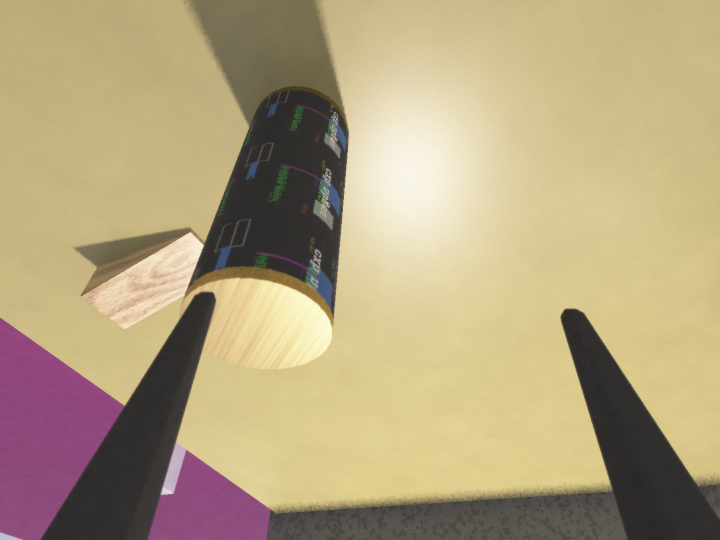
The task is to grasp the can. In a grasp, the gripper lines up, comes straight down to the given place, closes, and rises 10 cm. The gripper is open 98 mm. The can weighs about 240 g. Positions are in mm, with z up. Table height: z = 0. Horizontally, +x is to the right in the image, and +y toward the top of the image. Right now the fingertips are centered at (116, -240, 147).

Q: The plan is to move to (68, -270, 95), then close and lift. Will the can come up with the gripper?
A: Yes

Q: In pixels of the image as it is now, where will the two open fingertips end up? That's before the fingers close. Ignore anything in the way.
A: (146, 246) and (384, 257)

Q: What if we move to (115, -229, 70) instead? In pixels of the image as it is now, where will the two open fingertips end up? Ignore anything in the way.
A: (255, 123) and (512, 136)

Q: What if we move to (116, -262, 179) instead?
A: (205, 442) and (568, 458)

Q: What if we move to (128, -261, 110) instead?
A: (285, 259) and (548, 271)

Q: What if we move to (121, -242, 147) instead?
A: (233, 303) and (574, 319)
